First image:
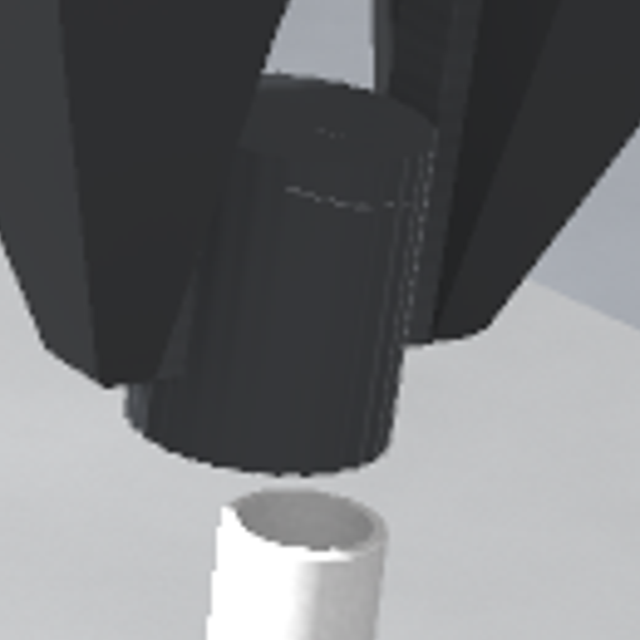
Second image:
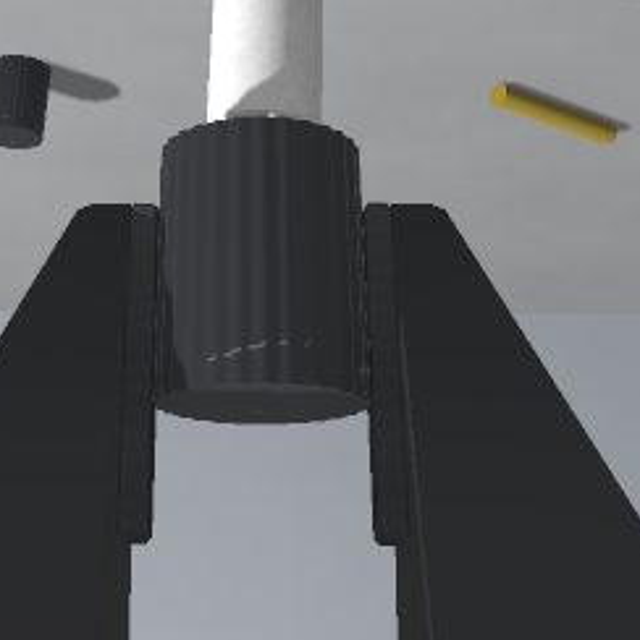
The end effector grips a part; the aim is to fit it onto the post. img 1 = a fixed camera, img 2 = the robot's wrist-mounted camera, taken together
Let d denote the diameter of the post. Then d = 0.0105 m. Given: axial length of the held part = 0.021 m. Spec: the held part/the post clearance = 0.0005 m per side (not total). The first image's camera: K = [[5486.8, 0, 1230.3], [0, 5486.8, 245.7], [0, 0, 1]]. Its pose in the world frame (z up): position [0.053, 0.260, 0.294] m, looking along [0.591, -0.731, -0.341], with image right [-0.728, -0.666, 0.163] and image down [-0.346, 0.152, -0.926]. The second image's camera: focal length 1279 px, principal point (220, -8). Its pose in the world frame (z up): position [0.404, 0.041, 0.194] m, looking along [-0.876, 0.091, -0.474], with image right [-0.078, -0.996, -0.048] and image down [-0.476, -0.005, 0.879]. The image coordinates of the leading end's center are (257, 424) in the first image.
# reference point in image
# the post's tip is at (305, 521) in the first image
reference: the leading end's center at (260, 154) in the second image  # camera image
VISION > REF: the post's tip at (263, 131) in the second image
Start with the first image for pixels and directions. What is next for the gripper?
Move the part 4 mm to the right and 4 mm nearer to the camera. Then push it straight on.

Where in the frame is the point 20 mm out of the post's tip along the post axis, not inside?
(339, 229)

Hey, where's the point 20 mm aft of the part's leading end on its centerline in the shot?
(300, 129)

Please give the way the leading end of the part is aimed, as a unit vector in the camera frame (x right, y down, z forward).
[-0.19, 0.93, 0.31]

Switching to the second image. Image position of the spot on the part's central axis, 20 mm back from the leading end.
(261, 394)

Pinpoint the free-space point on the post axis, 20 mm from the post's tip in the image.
(256, 352)

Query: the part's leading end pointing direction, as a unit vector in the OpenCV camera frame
[0.01, -0.88, 0.48]

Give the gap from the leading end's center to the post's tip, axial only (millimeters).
4 mm

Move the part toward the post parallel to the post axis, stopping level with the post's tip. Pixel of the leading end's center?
(261, 106)

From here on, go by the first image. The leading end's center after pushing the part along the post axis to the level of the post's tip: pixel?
(250, 488)

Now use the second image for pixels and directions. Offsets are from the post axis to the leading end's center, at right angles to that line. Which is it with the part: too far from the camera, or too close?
Too close to the camera, 6 mm.
